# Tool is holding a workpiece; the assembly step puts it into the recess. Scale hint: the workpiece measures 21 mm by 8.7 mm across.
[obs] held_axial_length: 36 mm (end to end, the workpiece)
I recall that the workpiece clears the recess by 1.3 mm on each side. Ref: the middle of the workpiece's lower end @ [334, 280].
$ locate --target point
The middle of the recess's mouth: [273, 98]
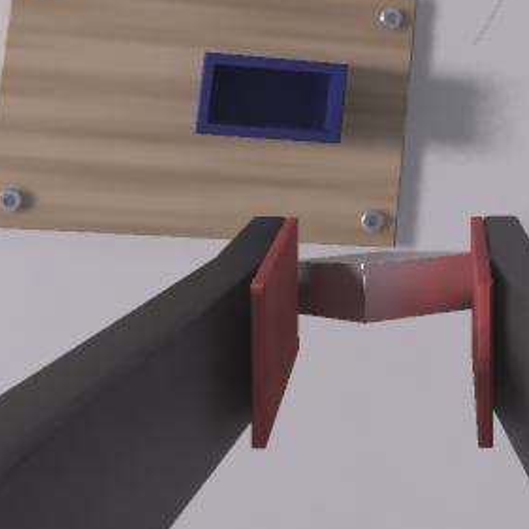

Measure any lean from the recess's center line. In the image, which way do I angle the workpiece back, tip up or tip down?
Tip up

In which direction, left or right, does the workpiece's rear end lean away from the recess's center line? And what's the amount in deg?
right, 17°

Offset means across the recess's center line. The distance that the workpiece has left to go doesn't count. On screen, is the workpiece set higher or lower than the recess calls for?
lower

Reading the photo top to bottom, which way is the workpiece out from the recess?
Toward the bottom

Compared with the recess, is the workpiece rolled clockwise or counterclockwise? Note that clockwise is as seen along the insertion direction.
counterclockwise

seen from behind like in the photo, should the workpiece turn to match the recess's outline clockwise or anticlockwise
clockwise

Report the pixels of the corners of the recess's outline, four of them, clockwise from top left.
[214, 63], [336, 74], [330, 132], [207, 123]

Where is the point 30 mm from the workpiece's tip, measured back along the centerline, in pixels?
[407, 285]

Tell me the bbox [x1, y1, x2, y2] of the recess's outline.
[207, 63, 336, 132]

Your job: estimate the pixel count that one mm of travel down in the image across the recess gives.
5.2

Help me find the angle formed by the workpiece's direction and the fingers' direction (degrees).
33°

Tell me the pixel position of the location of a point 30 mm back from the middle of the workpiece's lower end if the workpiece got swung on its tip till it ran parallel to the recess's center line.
[355, 321]

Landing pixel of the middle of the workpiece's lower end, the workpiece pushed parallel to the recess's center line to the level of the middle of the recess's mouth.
[330, 274]

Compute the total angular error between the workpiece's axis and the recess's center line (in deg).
19°
